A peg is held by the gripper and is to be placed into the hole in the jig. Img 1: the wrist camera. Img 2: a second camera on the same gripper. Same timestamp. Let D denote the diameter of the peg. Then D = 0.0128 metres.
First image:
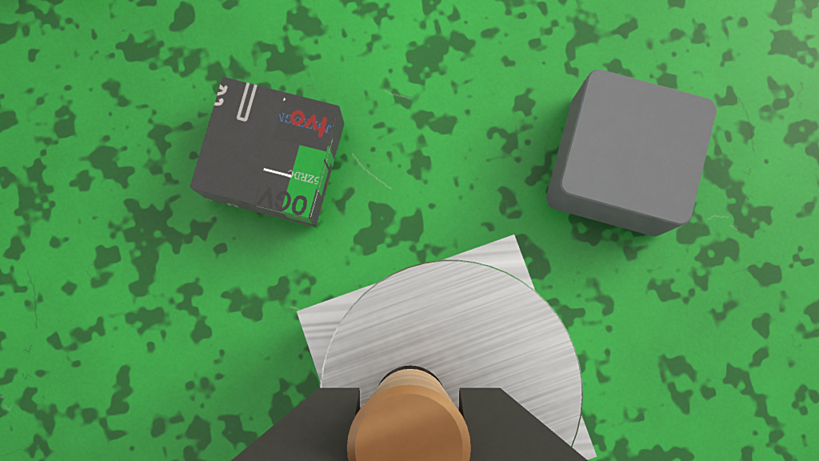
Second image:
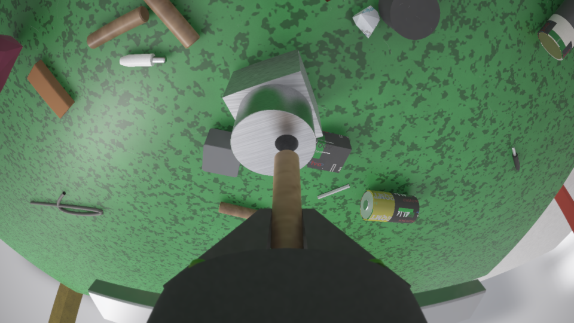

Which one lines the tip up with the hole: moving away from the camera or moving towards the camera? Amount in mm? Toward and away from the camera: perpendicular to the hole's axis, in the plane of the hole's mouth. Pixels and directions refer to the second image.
Away, 0.1 mm
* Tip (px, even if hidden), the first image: [410, 407]
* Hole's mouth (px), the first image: [410, 402]
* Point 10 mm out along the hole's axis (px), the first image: [410, 406]
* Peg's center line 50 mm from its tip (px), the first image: [409, 441]
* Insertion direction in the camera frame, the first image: [0.00, 0.13, 0.99]
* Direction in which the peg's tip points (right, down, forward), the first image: [0.00, 0.13, 0.99]
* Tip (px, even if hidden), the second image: [286, 158]
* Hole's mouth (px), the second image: [286, 143]
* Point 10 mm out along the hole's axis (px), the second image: [286, 156]
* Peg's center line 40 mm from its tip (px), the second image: [287, 225]
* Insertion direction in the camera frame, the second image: [0.00, -0.69, 0.72]
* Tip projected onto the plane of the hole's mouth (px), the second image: [286, 143]
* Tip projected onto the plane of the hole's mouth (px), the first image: [410, 402]
